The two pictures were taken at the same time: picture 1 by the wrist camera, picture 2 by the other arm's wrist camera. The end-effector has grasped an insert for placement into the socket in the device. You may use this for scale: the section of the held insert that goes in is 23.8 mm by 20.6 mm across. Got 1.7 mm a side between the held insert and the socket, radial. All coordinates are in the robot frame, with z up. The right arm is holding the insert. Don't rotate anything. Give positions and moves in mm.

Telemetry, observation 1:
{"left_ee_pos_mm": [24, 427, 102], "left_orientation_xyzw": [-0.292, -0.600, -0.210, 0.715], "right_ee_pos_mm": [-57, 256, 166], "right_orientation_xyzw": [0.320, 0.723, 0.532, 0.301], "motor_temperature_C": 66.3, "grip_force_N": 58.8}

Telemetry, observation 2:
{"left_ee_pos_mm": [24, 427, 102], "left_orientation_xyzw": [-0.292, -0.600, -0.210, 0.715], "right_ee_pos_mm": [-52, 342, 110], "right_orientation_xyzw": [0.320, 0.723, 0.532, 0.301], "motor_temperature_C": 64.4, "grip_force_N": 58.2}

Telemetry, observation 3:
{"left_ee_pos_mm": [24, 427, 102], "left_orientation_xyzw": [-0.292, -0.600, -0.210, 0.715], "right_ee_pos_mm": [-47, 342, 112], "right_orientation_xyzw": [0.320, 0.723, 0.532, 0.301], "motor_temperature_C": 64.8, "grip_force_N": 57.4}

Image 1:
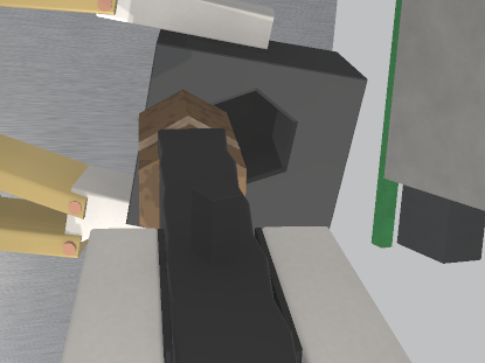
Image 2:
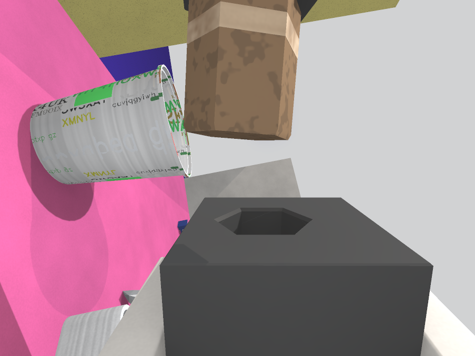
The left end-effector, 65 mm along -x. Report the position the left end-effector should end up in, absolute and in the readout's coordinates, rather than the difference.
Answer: [-41, 427, 102]
